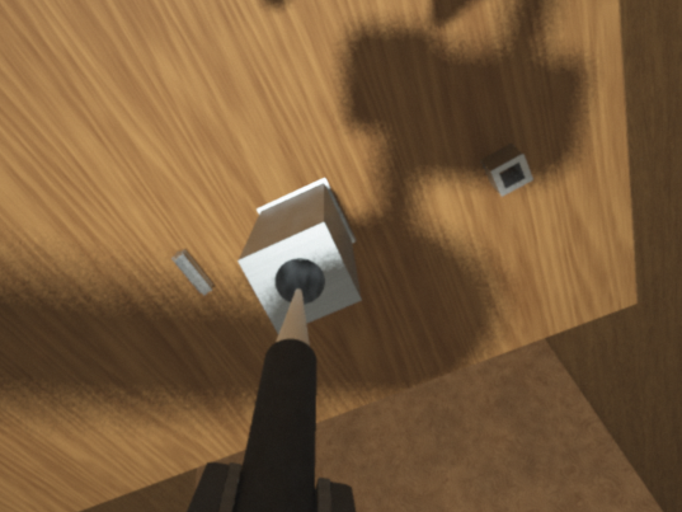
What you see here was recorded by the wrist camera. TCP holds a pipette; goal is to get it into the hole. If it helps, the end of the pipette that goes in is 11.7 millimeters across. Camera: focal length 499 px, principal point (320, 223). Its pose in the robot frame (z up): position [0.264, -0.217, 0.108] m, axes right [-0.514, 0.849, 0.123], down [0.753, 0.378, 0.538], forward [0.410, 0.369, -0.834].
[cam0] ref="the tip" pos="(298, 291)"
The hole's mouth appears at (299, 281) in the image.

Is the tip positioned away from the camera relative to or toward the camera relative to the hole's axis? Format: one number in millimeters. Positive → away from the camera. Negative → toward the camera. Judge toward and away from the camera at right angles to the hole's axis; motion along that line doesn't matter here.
1.0
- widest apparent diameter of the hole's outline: 50 px
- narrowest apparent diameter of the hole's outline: 46 px
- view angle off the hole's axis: 23°
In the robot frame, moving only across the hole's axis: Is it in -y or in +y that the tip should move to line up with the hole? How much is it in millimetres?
-y, 0.4 mm
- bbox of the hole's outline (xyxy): [274, 258, 325, 304]
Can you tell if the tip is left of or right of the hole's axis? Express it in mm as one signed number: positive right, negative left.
0.0
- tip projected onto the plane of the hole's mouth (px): (299, 284)
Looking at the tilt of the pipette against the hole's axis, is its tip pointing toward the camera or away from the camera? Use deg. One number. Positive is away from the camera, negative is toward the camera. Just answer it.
1
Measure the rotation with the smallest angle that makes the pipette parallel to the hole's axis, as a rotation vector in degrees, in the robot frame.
[0, 1, 0]
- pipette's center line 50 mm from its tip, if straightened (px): (290, 366)
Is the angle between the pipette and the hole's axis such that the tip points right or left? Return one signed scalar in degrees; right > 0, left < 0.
0
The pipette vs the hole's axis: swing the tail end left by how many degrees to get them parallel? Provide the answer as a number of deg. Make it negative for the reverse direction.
0
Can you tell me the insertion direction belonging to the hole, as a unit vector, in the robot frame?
[0.17, 0.25, -0.95]
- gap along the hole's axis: 7.0 mm
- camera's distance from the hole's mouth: 19.5 cm
